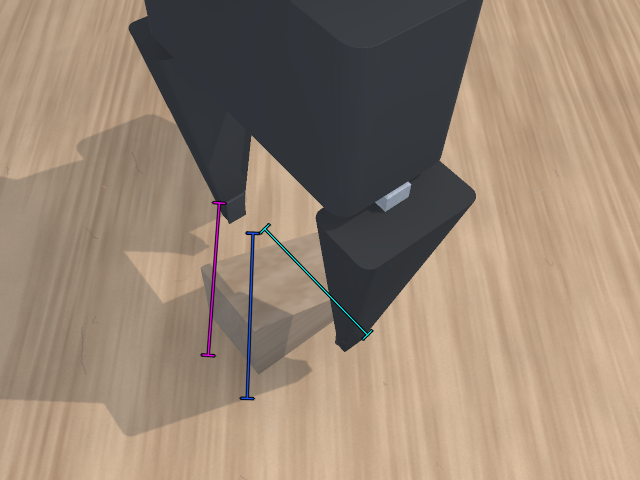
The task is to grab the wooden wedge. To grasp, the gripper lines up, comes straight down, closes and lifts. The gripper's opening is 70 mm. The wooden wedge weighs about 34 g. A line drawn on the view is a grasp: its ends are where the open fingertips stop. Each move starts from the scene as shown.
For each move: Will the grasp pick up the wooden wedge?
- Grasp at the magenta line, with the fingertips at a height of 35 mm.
No.
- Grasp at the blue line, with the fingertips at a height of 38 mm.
No.
